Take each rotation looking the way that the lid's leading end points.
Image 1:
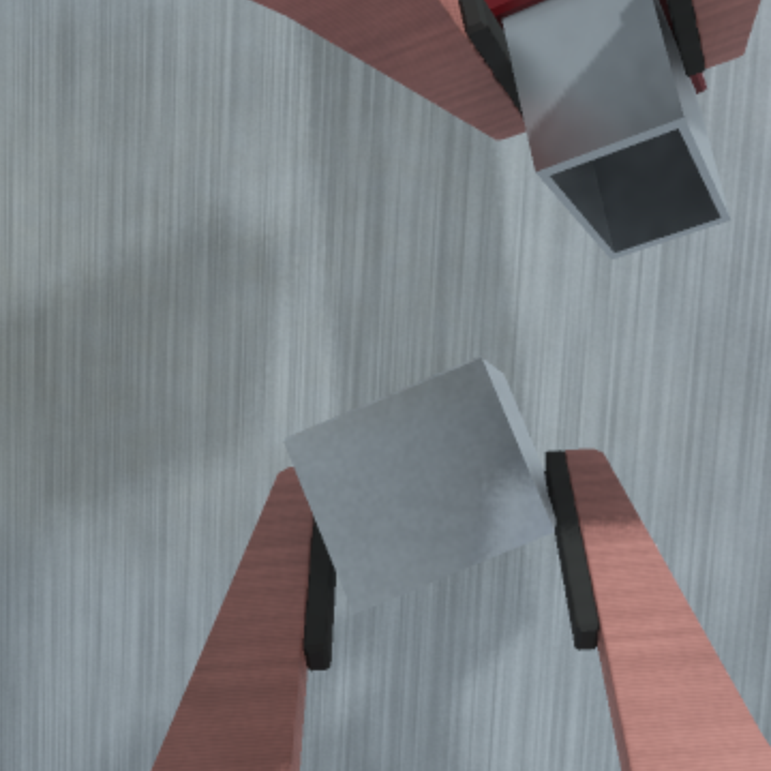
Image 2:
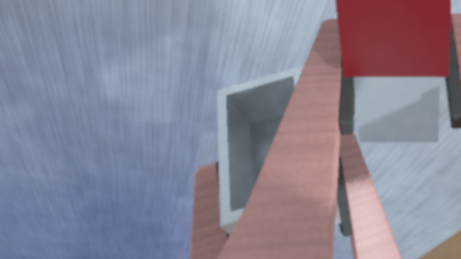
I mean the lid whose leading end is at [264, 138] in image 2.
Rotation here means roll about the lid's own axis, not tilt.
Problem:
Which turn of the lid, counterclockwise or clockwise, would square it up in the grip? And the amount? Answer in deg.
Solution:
Clockwise, 8°
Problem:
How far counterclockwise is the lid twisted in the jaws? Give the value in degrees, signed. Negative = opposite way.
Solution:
8
